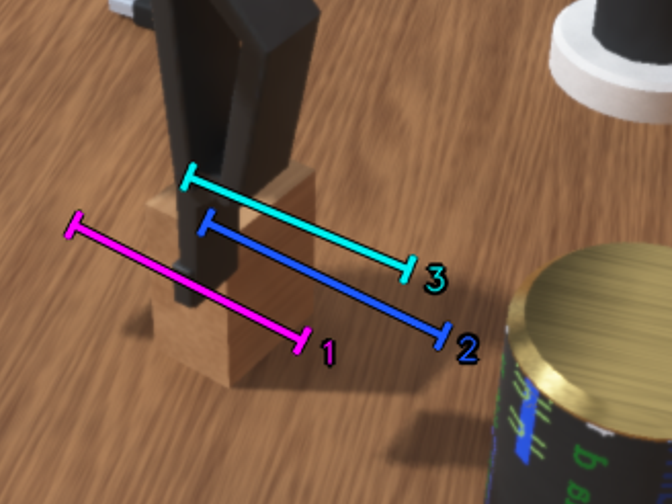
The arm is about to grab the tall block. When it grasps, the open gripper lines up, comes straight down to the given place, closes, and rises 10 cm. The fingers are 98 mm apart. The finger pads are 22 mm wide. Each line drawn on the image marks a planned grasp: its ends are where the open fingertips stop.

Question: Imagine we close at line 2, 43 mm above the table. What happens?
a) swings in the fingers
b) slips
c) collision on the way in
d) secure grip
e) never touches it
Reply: c
